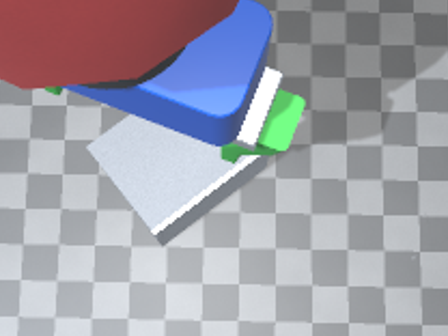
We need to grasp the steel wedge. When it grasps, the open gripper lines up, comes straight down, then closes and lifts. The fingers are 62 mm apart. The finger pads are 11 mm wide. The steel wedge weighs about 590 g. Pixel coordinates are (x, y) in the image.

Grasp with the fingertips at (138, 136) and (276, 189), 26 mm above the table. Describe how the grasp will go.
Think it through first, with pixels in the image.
Way in: clear.
The fingers overlap it by 15 mm from their tips.
They meet a corner or a slope.
That's too steep for friction to hold.
Answer: It slips out of the fingers as they lift.
